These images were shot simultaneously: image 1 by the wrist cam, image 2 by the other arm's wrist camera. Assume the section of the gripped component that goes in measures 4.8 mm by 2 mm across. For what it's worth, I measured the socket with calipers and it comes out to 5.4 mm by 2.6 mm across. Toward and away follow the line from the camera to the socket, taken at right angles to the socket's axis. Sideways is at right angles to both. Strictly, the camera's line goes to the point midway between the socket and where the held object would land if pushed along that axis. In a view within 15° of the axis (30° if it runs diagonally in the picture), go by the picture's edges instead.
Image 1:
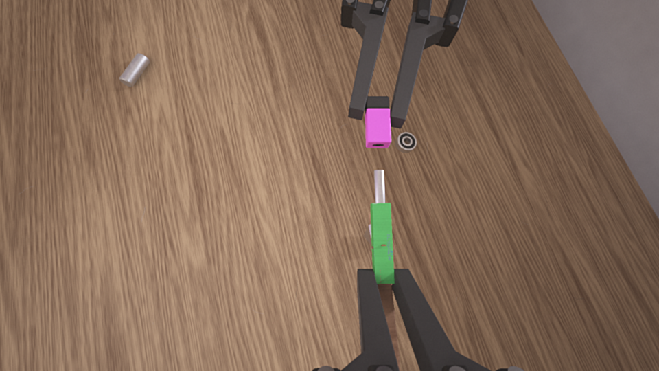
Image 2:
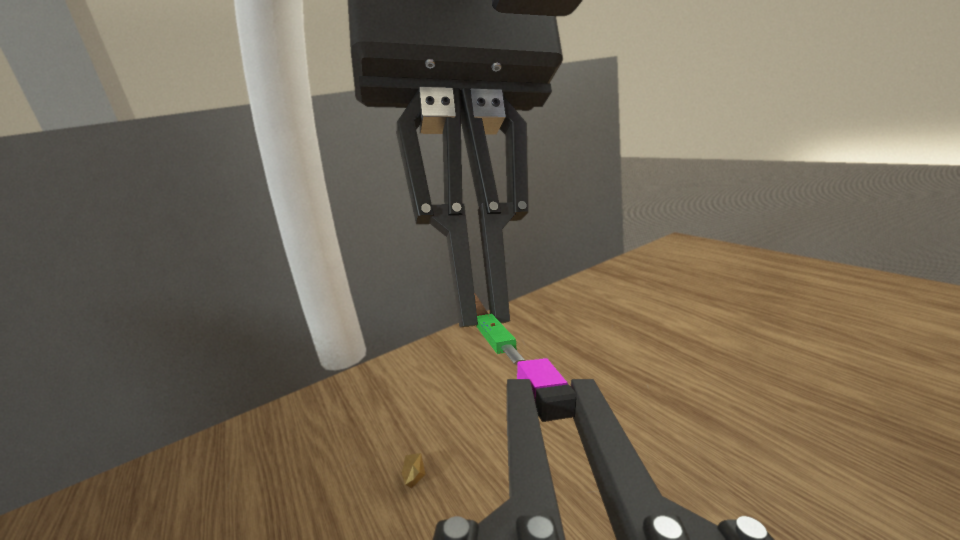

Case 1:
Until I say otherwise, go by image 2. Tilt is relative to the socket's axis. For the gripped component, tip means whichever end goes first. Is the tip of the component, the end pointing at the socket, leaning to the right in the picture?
Yes
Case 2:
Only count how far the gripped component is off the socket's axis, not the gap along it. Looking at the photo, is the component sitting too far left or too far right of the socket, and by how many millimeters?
Too far left, 1.9 mm
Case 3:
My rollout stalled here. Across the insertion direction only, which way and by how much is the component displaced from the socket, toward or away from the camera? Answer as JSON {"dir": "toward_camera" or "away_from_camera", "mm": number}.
{"dir": "away_from_camera", "mm": 2.3}
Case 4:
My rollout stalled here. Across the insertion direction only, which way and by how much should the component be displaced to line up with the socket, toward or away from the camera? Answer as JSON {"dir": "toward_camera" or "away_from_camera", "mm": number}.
{"dir": "toward_camera", "mm": 2.3}
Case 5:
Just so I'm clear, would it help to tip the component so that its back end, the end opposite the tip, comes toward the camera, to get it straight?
Yes
